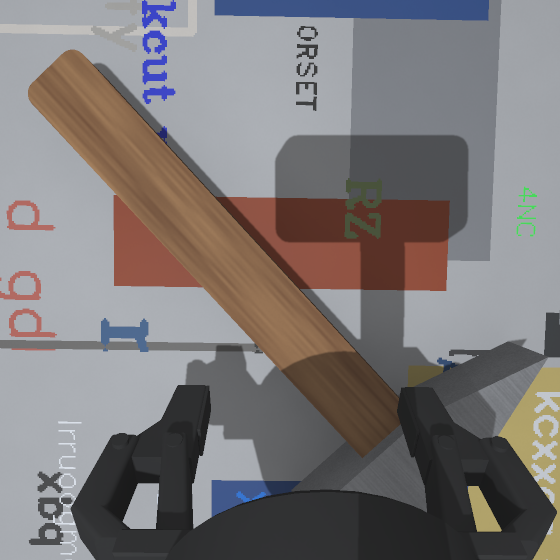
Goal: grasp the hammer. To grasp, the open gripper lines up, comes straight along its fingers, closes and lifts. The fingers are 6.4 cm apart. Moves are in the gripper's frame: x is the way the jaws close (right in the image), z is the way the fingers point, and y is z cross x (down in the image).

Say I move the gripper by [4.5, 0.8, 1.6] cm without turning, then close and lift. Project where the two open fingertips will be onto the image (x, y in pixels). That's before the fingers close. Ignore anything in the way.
[335, 385] and [503, 386]

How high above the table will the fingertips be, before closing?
3.4 cm

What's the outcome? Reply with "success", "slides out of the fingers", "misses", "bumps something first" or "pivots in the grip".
misses

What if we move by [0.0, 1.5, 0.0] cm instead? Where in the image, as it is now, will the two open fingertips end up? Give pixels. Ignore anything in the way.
[212, 429] and [392, 431]

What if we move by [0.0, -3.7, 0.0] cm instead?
[202, 303] and [416, 306]

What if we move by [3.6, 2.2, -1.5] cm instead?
[317, 481] and [508, 482]

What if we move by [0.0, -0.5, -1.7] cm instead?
[201, 424] and [414, 426]

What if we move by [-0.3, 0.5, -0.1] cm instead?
[201, 411] and [388, 413]
